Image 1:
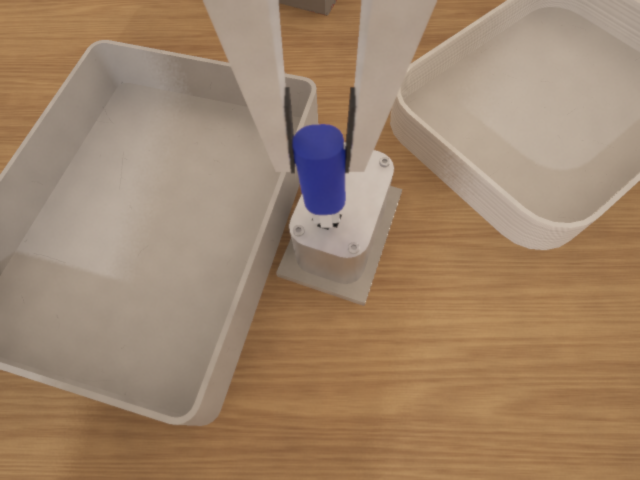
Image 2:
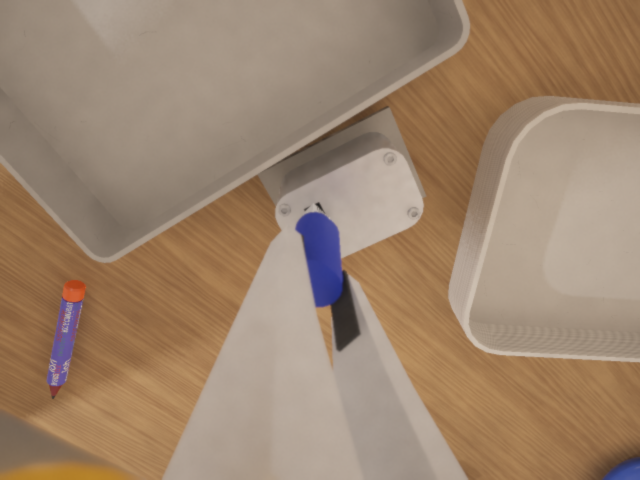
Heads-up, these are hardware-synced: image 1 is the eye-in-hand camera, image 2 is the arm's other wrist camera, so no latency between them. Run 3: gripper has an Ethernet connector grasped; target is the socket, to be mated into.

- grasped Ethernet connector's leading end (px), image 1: (326, 216)
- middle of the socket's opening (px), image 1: (326, 217)
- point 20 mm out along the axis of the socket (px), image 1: (326, 194)
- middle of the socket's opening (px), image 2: (317, 217)
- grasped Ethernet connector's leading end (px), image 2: (318, 217)
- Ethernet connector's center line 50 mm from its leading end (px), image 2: (315, 276)
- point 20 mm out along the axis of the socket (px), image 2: (318, 237)
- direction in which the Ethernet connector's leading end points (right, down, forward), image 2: [0.02, -0.41, 0.91]
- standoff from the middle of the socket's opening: 0 mm
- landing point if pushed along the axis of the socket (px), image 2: (318, 217)
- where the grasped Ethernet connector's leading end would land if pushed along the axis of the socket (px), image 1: (326, 217)
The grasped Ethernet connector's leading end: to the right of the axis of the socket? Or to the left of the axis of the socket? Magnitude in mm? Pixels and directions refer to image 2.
0 mm
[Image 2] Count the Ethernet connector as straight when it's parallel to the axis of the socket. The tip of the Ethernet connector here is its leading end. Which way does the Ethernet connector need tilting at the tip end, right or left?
Left
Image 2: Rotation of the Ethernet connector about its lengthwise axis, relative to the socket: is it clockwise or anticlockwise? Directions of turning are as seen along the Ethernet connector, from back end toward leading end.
anticlockwise
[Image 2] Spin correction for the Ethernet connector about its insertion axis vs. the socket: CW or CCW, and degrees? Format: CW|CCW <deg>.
CW 20.0
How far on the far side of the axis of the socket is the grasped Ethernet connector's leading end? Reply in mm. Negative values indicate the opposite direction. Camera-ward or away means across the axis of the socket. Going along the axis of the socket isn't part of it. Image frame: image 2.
0
